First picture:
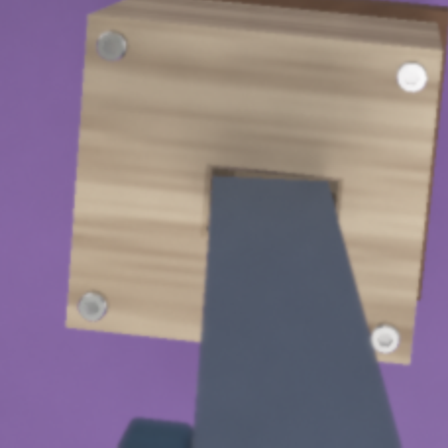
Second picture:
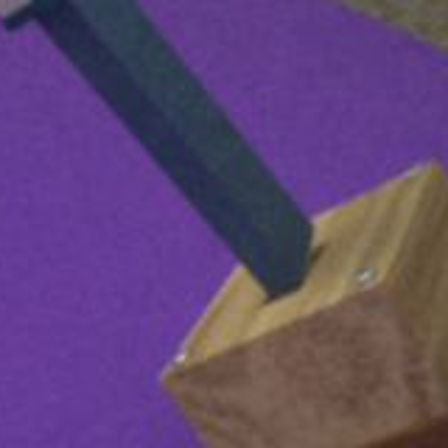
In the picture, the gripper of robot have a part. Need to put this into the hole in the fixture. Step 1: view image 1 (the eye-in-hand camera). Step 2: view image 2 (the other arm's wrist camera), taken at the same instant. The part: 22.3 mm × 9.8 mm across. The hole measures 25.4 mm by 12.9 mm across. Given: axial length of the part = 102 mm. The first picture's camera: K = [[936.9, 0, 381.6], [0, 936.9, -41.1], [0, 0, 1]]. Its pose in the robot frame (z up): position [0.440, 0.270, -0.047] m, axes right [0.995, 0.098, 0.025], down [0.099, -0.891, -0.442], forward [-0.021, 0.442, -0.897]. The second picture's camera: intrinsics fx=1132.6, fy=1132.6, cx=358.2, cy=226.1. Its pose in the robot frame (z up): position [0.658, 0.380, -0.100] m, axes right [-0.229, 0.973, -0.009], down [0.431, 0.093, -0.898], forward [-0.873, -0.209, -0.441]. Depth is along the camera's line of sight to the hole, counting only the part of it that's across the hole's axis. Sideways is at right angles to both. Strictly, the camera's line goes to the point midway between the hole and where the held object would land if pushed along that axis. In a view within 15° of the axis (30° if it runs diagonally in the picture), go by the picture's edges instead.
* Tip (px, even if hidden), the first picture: [268, 200]
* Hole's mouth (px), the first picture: [271, 207]
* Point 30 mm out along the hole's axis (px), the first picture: [245, 270]
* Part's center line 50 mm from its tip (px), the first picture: [280, 327]
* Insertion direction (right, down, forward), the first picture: [0.03, -0.09, 1.00]
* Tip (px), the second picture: [295, 264]
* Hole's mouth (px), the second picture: [292, 274]
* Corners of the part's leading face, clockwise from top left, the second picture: [290, 246], [314, 234], [300, 283], [275, 294]
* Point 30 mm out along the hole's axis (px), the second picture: [227, 175]
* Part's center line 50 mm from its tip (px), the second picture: [170, 111]
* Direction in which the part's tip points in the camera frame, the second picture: [0.55, 0.72, 0.42]
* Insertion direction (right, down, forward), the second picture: [0.51, 0.82, 0.27]
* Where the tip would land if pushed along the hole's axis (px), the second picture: [299, 270]
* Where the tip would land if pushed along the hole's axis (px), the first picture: [270, 197]
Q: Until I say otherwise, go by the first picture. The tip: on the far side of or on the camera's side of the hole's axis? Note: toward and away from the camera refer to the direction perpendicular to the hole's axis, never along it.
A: Camera's side
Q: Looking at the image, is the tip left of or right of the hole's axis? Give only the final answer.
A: Left
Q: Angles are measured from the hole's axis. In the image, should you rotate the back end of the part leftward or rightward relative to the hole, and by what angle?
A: Leftward, 10°
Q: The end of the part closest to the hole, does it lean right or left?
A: It leans left.
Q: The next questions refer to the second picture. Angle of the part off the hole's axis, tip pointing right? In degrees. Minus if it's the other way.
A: 6
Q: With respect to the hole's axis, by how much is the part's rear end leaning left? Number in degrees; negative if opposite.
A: 6
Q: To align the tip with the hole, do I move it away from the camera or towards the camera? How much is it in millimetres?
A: Away, 0.6 mm
